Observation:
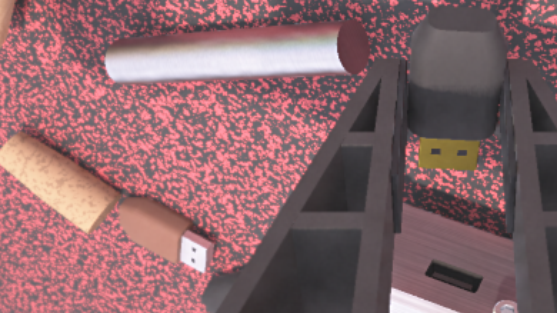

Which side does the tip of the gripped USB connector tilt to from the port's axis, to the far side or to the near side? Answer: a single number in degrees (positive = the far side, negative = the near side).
4.9

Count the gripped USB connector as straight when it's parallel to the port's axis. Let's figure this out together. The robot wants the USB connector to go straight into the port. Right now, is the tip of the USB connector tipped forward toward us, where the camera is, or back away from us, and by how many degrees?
Back away from us, 4.9 degrees.

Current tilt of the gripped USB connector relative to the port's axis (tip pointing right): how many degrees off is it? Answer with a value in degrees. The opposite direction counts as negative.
-2.3

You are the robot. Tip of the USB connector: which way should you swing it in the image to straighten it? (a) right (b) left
a

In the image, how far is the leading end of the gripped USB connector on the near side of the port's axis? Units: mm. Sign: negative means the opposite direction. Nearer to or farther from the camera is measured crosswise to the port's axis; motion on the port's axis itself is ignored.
-3

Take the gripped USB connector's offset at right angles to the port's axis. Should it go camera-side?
Yes.

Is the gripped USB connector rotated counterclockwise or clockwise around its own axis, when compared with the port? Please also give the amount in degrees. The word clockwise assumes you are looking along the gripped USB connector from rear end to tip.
22.8° counterclockwise

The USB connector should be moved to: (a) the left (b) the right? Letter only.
b
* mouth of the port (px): (454, 275)
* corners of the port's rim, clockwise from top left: (433, 258), (484, 276), (475, 294), (423, 275)
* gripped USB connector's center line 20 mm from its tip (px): (454, 95)
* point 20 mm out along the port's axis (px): (457, 218)
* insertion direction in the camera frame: [-0.05, 0.75, 0.66]
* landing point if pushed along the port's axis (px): (442, 265)
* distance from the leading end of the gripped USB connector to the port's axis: 4 mm
